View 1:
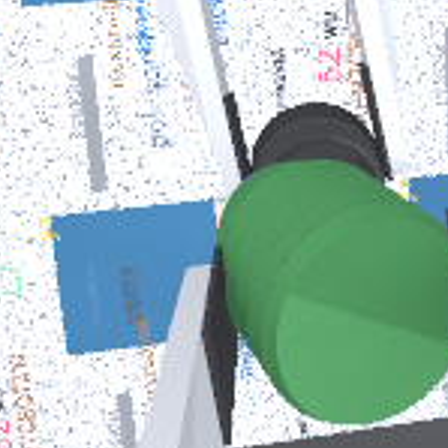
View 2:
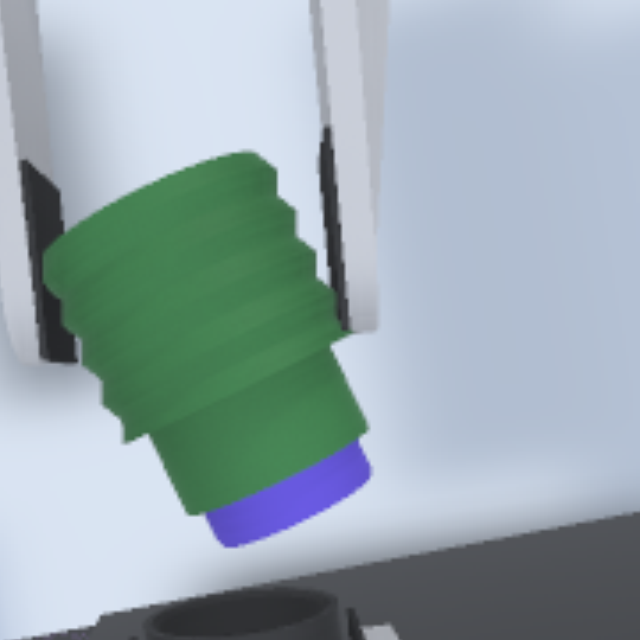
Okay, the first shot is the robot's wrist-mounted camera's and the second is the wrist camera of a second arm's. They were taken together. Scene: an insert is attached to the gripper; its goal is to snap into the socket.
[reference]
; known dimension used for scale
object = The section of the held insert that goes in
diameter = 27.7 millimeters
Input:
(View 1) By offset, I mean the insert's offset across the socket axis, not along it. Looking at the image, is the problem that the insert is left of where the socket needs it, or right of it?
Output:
It's left of it.
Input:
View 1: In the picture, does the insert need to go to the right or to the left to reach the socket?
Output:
It needs to go to the right.
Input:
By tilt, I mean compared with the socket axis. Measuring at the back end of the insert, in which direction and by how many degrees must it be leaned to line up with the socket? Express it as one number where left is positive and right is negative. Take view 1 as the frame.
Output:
+19°
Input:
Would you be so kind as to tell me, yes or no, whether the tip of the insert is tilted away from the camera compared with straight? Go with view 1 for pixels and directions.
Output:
Yes
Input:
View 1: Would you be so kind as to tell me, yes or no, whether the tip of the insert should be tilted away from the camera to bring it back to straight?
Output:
No
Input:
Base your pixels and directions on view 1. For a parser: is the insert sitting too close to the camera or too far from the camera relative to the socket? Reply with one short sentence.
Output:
It is too close to the camera.
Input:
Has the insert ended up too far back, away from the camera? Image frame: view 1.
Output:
No
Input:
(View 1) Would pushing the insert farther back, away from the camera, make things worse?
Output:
No
